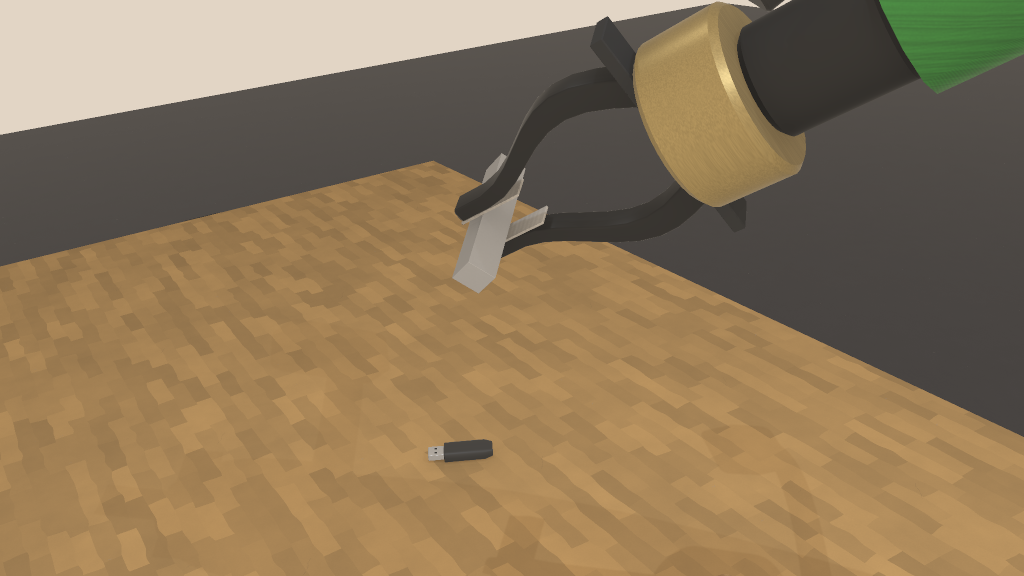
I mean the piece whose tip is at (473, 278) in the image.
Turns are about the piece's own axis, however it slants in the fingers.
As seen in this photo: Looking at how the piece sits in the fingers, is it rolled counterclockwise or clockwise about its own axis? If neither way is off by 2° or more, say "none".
Counterclockwise
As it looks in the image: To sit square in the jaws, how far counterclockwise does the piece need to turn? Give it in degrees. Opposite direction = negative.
-16
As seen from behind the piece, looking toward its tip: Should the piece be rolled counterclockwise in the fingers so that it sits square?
Yes
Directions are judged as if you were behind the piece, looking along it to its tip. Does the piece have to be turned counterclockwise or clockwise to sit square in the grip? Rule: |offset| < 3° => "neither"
Counterclockwise
